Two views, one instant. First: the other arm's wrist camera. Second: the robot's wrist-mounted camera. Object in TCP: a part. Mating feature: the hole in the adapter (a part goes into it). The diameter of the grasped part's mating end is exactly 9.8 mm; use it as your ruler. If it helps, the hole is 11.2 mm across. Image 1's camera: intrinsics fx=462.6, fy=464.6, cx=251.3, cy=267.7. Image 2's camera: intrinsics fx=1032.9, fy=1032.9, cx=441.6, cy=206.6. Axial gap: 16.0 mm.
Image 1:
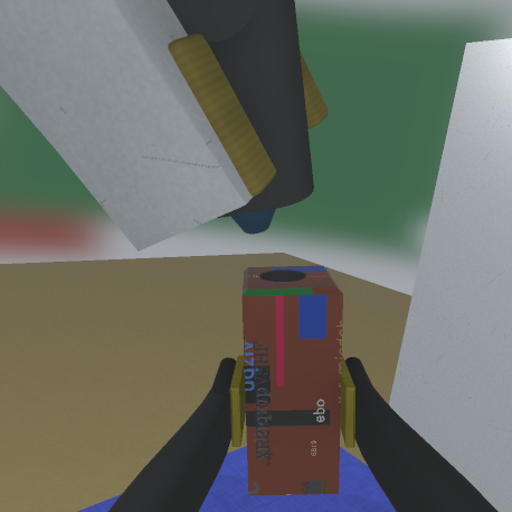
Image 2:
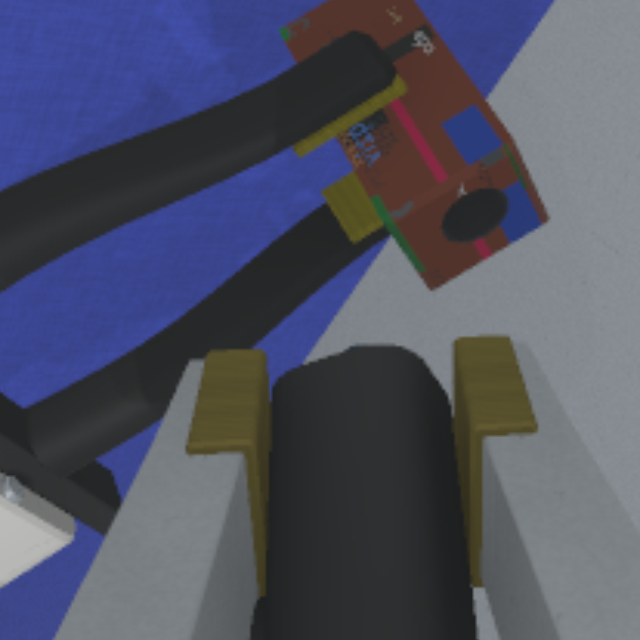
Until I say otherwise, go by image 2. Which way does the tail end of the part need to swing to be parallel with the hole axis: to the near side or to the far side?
far side
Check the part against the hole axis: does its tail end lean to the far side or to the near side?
near side
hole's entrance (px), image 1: (282, 275)
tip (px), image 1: (256, 227)
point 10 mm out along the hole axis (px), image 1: (282, 235)
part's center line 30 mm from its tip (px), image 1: (225, 56)
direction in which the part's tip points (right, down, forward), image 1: [0.17, 0.85, 0.50]
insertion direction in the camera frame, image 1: [0.03, 0.97, 0.24]
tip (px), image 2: (360, 355)
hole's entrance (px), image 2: (475, 216)
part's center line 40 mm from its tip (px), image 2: (372, 630)
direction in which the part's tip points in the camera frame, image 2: [-0.09, -0.70, 0.71]
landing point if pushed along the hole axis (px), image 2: (324, 276)
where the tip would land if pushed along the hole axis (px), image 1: (258, 308)
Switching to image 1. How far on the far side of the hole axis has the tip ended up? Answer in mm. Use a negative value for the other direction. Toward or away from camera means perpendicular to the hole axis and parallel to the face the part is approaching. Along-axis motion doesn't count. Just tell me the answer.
-25.1
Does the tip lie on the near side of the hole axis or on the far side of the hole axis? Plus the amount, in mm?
near side, 25.1 mm
